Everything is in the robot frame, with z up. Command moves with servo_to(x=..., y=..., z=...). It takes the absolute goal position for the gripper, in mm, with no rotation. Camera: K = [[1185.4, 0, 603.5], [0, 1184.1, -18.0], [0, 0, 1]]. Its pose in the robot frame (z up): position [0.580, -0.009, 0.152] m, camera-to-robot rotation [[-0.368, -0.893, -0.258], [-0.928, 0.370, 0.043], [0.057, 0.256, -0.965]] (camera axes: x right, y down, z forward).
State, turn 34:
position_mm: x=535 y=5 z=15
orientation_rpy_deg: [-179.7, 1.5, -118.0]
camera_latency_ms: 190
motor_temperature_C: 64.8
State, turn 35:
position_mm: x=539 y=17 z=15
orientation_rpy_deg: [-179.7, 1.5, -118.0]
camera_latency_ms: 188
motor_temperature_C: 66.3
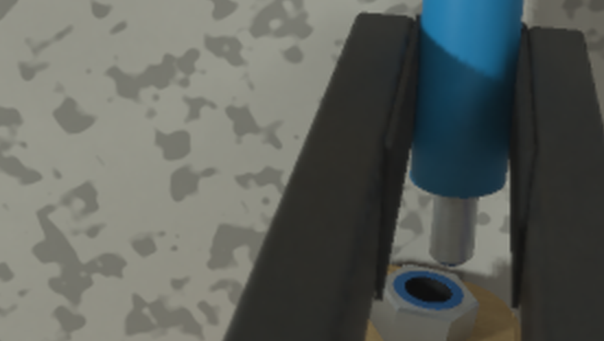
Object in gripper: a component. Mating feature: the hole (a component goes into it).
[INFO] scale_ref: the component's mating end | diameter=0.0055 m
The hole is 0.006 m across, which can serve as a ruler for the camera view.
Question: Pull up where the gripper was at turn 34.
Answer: x=535 y=5 z=15
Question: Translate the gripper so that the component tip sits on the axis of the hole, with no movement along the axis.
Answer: servo_to(x=540, y=18, z=17)
